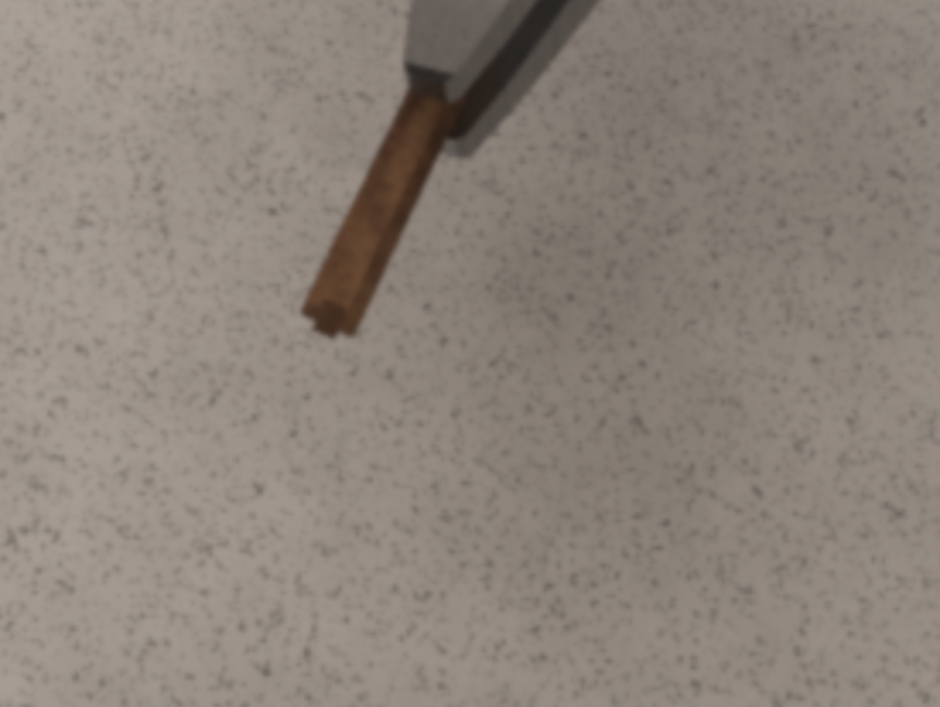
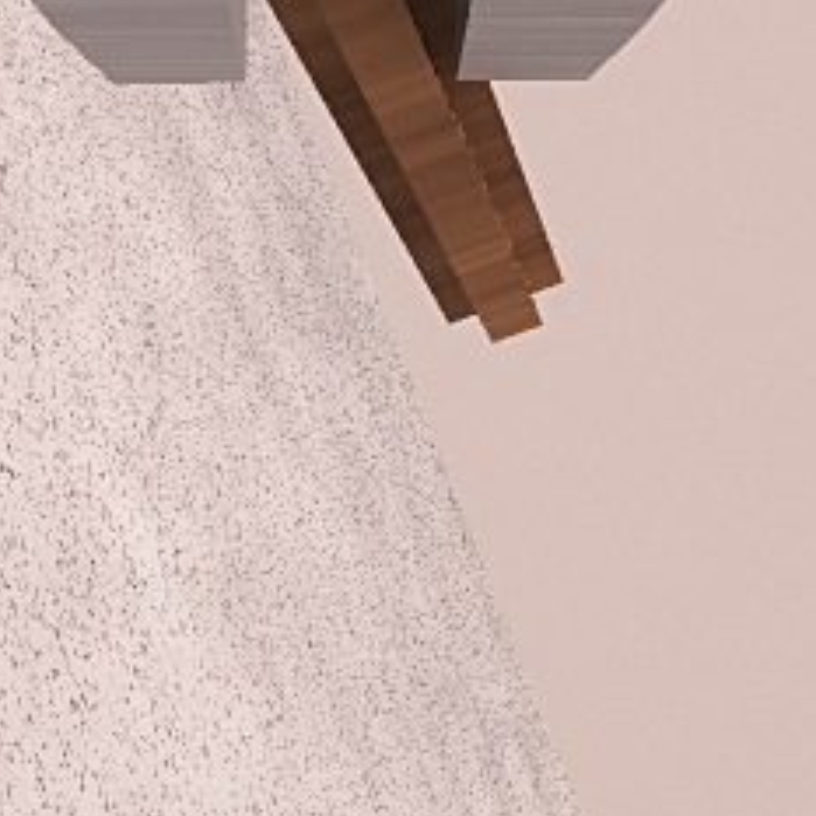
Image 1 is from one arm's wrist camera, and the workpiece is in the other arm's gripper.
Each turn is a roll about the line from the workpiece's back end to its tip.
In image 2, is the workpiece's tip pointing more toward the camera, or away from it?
Away
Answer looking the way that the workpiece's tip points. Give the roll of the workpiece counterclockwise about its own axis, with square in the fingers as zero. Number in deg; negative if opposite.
17
